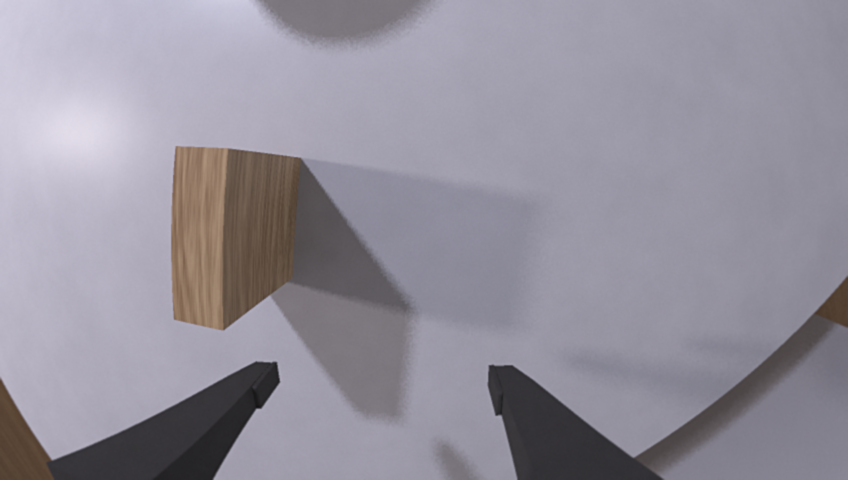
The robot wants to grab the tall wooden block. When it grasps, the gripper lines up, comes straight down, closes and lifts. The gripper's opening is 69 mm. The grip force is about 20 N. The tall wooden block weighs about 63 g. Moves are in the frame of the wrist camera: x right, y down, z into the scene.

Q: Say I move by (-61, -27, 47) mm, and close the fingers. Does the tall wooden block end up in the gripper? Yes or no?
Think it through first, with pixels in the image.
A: Open fingertips: (194, 275) and (330, 277)
Their height above the table: 31 mm
Way in: clear.
The fingers overlap it by 46 mm from their tips.
Width at the pads: 21 mm
Once gripped, the pads press on it head-on.
Weight: about 63 g
Center of mass: (243, 225), 24 mm horizontally from the middle of where it's gripped
The pads can hold that.
Answer: Yes

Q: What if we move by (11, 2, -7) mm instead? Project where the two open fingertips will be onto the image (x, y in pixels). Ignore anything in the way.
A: (304, 385) and (525, 385)

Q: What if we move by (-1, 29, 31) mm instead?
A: (306, 412) and (471, 415)

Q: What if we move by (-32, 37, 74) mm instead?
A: (274, 389) and (401, 395)

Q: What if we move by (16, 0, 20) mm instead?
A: (337, 358) and (522, 356)
